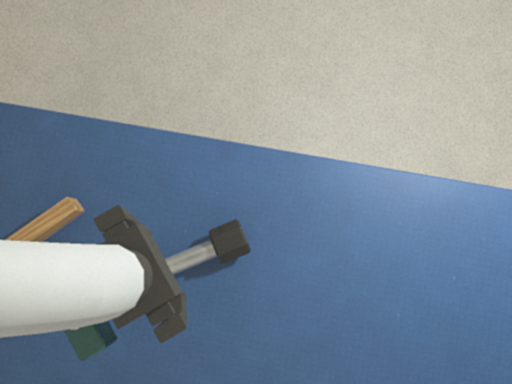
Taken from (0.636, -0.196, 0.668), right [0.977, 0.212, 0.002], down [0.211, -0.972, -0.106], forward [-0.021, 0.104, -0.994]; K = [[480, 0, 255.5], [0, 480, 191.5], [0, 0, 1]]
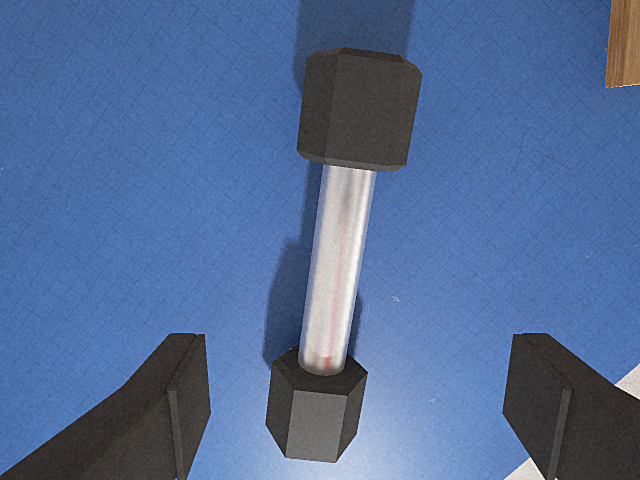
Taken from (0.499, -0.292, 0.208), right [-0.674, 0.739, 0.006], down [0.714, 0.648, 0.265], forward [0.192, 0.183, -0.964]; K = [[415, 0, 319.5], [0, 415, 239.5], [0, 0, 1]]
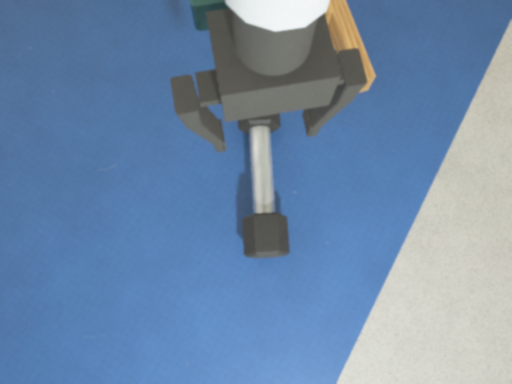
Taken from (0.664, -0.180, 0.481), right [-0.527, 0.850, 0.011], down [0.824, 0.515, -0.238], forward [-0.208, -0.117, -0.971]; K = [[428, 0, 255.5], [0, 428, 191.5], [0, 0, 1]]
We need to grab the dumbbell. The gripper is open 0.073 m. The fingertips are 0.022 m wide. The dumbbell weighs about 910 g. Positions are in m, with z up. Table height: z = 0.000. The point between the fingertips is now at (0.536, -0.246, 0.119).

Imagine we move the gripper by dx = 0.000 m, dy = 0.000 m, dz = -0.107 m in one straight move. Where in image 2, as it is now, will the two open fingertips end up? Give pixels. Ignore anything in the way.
(263, 249) and (411, 249)

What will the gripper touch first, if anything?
Nothing

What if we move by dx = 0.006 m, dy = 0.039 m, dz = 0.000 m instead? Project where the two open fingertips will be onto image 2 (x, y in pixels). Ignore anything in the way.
(310, 476) and (586, 476)

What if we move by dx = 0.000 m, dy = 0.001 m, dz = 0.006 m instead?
(204, 390) and (519, 390)

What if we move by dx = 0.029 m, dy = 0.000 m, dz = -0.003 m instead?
(143, 439) and (420, 438)

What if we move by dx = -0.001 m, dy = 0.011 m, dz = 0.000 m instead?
(245, 395) and (539, 395)
